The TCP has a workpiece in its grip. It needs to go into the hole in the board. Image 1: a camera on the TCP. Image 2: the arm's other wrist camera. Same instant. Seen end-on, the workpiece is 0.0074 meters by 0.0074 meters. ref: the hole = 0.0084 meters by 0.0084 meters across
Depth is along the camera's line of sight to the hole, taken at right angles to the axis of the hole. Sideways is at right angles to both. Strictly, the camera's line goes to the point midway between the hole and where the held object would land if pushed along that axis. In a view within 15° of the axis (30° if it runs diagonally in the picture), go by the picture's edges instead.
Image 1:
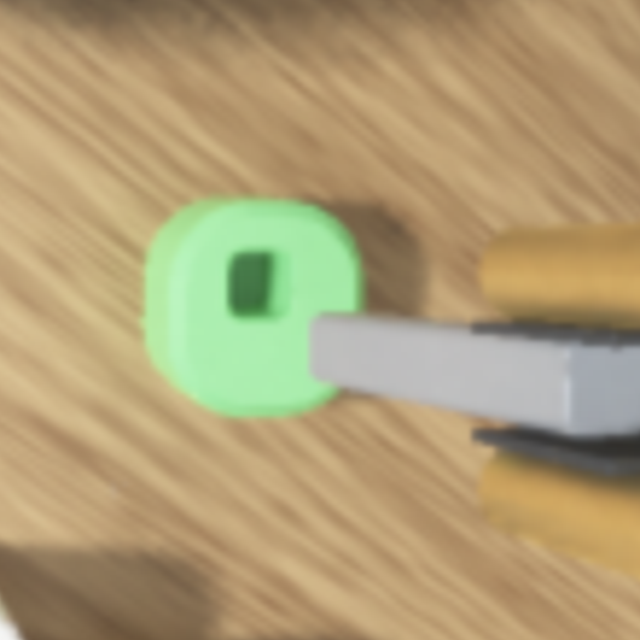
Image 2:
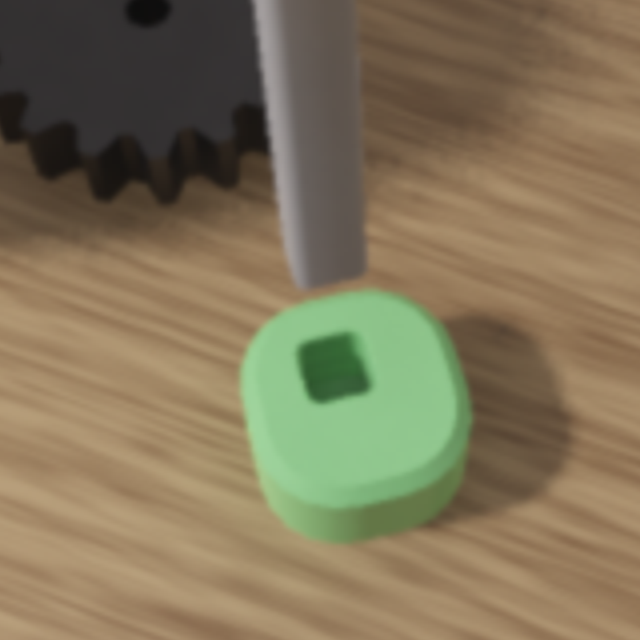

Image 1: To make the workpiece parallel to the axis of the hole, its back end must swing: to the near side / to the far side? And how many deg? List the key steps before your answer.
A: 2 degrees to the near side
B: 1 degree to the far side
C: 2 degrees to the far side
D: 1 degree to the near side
If it were straight, the workpiece would be seen about 22° from end-on
It's seen about 20° from end-on
Its back end leans 22 - 20 = 2° to the near side, so its leading end points to the far side
Answer: C
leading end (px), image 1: (340, 347)
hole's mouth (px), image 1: (261, 285)
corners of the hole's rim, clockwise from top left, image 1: (229, 250), (294, 250), (292, 318), (227, 319)
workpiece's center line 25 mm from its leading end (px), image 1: (432, 361)
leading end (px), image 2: (325, 254)
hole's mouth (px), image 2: (336, 366)
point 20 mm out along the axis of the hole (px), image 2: (333, 284)
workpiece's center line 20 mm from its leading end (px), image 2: (315, 125)
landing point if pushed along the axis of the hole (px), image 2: (332, 392)
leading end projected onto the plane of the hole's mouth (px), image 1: (250, 310)
